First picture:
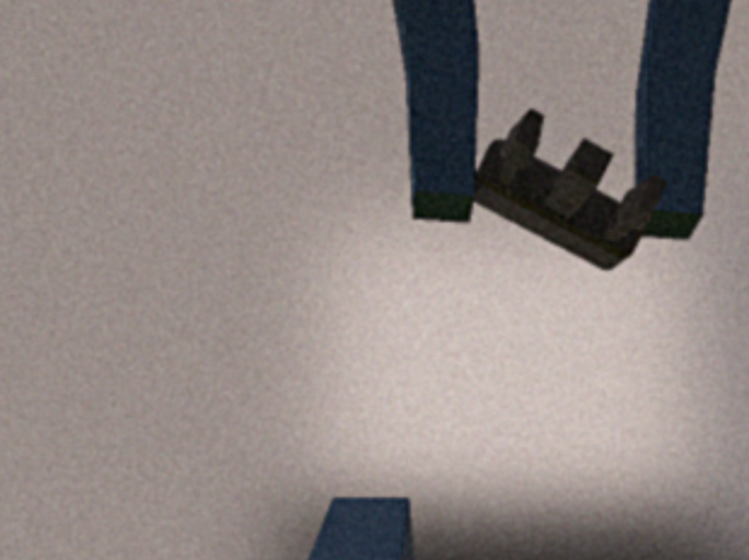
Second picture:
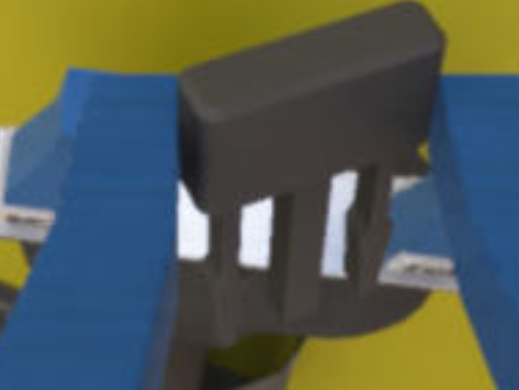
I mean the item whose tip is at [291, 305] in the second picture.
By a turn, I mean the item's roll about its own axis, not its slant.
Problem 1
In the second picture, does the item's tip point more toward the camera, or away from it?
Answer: Away

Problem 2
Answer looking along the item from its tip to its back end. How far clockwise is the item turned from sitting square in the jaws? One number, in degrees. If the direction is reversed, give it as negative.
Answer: 23.0
